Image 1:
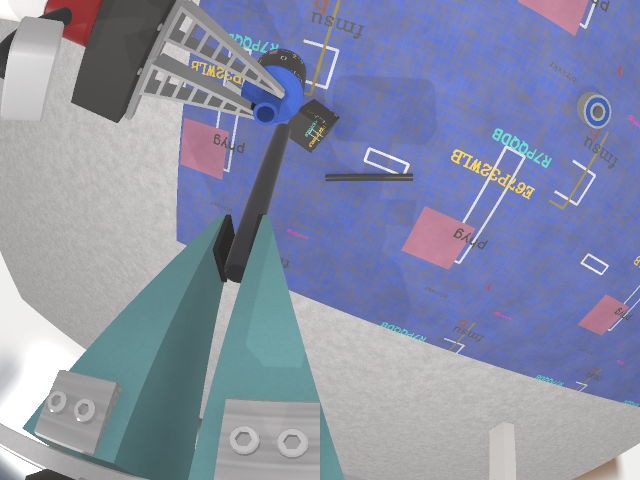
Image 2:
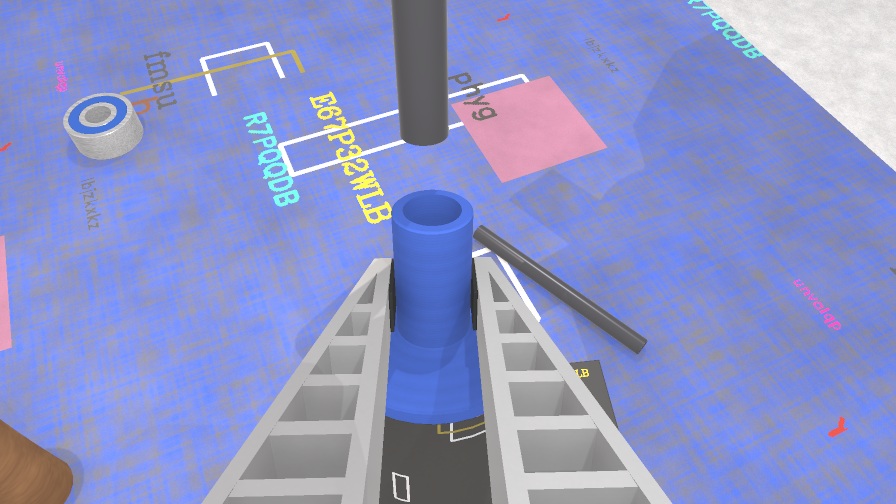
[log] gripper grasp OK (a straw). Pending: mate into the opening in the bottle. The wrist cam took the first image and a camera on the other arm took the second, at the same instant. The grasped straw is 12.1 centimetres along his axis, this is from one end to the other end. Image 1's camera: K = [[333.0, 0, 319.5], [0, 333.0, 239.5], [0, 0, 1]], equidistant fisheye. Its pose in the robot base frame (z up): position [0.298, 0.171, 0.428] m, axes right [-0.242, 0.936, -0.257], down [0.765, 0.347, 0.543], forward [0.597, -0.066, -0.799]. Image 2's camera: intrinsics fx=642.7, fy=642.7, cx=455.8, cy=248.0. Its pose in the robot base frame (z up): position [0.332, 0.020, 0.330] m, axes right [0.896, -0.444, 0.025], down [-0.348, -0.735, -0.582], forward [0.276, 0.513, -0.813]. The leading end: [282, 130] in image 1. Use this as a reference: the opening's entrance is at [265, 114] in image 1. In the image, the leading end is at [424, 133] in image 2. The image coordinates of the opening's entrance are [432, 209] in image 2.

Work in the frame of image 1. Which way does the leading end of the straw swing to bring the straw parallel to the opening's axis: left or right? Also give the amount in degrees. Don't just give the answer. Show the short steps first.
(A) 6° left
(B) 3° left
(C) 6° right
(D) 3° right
Leading end at [282, 130]
50 mm back along its center line: [269, 169]
If it were straight, that would be at [274, 174]
The difference has a component of 5.6 px left
At about 1.92 px/mm, that's 5.6 / 1.92 = 2.9 mm
Its tail end leans asin(2.9 / 50) = 3° that way, so its leading end points right
Final answer: B

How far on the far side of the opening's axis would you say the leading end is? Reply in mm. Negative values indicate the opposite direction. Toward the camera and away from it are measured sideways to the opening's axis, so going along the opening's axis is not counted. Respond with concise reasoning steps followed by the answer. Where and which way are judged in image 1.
Image 1: leading end at [282, 130], opening at [265, 114]
Image 2: leading end at [424, 133], opening at [432, 209]
Let g be the gap along the axis, d the offset away from image 1's camera, and s the offset to the right in image 1
s ≈ 13.8 mm
In image 1 it looks 6.6 mm out along the axis: 0.43 g + 0.9 d - 0.06 s = 6.6
In image 2 it looks 16.2 mm out along the axis: 0.85 g + 0.18 d + 0.5 s = 16.2
Solving: g = 10.2 mm, d = 3.4 mm
Final answer: 3.4

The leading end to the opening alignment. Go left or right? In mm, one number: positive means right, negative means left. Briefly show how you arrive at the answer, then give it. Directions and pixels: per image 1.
Leading end at [282, 130], opening at [265, 114]
Gap along the axis ≈ 10.3 mm
Pushed straight in, it lands at [284, 123]
Its miss has a component of 20.6 px right
Scale that way ≈ 1.5 px/mm
Offset = 20.6 / 1.5 = 13.7 mm
Final answer: -13.7

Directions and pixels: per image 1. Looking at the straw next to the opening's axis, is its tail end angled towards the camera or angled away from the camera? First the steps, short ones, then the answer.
Leading end at [282, 130]
50 mm back along its center line: [269, 169]
If it were straight, that would be at [274, 174]
The difference has a component of 3.2 px towards the camera
At about 1.58 px/mm, that's 3.2 / 1.58 = 2.0 mm
Its tail end leans asin(2.0 / 50) = 2° that way, so its leading end points away from the camera
Final answer: Towards
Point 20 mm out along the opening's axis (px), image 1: [260, 127]
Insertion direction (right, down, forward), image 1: [0.00, -0.72, 0.70]
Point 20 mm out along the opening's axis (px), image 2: [431, 118]
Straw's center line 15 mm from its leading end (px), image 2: [421, 66]
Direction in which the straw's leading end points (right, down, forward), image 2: [0.00, 0.77, 0.64]
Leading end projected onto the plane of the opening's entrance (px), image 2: [425, 175]
